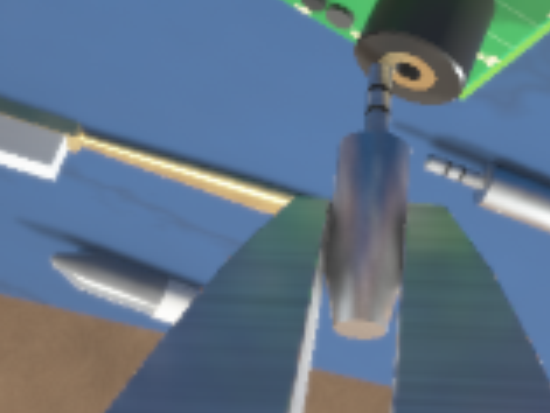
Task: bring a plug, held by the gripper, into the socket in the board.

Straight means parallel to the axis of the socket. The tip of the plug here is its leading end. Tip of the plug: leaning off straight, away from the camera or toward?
Away
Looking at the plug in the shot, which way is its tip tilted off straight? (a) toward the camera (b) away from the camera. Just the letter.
b
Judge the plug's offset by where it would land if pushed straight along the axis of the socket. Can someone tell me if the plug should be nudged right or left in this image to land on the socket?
It should be nudged right.
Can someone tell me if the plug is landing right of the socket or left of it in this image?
It's landing left of it.
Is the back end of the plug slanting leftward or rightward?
It slants rightward.
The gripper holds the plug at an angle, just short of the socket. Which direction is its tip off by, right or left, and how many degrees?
Left, 16 degrees
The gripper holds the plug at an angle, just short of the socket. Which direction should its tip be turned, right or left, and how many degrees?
Right, 16 degrees
